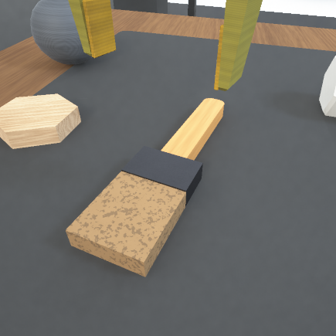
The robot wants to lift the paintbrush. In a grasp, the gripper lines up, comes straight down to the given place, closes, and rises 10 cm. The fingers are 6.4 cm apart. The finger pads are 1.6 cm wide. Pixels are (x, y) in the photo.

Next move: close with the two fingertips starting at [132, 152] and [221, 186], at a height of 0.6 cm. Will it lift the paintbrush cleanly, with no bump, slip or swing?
Yes
